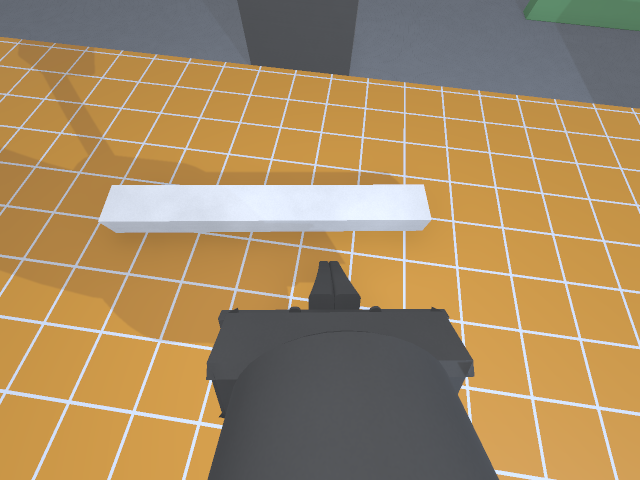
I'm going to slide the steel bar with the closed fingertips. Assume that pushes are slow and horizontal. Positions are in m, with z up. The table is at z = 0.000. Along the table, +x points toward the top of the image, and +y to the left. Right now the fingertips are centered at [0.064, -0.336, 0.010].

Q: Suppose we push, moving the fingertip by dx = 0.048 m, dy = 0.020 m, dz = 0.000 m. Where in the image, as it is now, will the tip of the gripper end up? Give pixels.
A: [298, 198]

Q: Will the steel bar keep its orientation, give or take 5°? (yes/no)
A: no

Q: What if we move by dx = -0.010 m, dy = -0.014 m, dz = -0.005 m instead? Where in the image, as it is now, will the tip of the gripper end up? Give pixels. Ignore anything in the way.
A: [350, 283]

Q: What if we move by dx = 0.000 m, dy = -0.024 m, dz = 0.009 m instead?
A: [369, 259]

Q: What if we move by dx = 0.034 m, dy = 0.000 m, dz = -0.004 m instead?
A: [327, 219]

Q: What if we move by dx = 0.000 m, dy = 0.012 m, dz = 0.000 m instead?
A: [309, 264]
